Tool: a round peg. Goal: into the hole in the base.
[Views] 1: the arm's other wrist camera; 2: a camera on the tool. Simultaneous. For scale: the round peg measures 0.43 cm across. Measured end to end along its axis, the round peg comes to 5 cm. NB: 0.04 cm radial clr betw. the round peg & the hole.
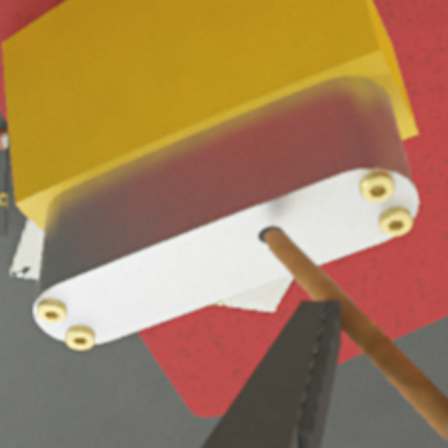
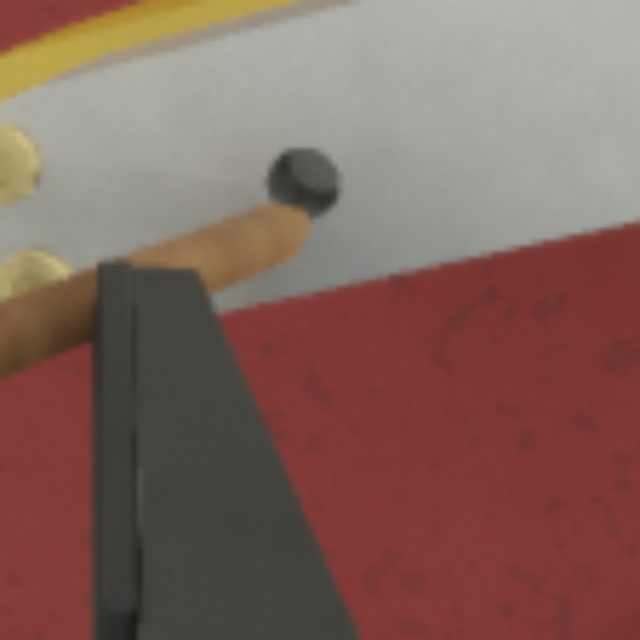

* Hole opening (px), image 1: (271, 235)
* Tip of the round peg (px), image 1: (271, 234)
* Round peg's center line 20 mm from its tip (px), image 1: (334, 301)
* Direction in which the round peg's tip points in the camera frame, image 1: [-0.56, -0.56, 0.61]
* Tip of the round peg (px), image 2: (296, 225)
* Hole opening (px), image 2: (303, 183)
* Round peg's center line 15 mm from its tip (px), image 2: (165, 275)
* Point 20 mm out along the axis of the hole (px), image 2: (263, 234)
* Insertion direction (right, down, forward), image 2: [0.31, -0.16, 0.94]
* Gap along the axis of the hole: 2.3 mm
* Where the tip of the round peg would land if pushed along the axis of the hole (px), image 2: (300, 219)
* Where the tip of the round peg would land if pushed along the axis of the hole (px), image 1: (270, 225)
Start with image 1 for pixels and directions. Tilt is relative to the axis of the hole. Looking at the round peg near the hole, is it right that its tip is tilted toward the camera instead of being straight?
No
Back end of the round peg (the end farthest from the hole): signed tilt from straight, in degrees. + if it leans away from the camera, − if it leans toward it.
-8°
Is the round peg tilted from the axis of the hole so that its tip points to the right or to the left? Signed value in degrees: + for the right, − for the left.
-26
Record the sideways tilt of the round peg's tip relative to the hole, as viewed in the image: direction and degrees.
Left, 26°
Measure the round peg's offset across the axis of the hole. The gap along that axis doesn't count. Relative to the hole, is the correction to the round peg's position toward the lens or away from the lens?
Away from the lens
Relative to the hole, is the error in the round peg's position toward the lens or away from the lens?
Toward the lens
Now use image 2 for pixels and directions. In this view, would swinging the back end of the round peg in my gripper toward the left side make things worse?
Yes
